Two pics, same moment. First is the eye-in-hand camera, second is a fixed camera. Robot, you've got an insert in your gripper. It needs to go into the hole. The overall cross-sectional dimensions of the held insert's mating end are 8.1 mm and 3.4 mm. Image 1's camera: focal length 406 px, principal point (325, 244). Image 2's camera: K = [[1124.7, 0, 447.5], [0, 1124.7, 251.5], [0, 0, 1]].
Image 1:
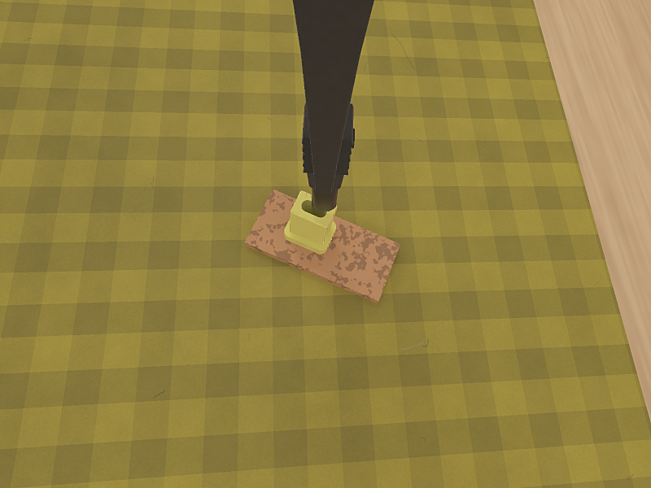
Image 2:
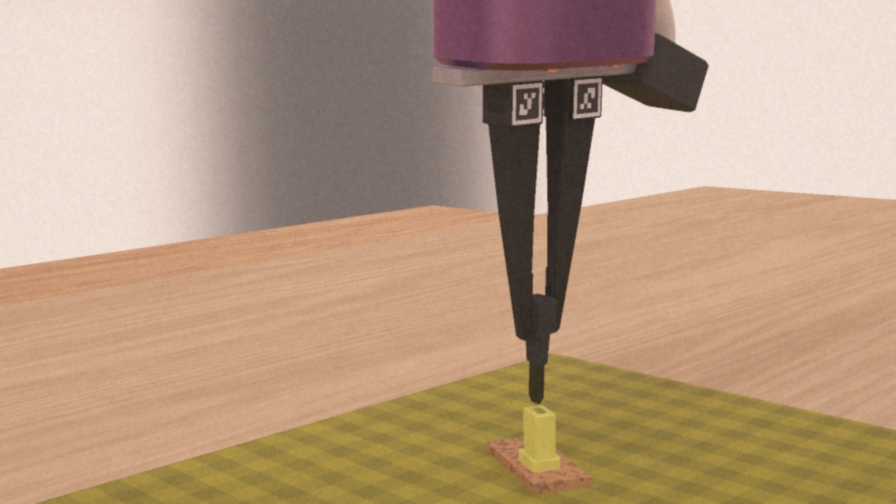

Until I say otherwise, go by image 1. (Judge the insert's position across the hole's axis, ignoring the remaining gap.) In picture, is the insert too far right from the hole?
Yes
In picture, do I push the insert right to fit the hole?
No
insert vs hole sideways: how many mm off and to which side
3 mm, right
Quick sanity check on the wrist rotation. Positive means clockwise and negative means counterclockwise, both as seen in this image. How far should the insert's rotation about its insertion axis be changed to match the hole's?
20°
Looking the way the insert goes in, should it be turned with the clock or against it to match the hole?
With it
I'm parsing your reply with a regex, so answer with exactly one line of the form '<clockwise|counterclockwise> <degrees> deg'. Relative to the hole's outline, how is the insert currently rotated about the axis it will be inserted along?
counterclockwise 20 deg
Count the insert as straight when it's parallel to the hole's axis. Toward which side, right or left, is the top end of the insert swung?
left
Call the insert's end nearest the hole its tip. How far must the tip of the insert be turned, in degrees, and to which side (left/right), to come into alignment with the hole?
4 degrees, left
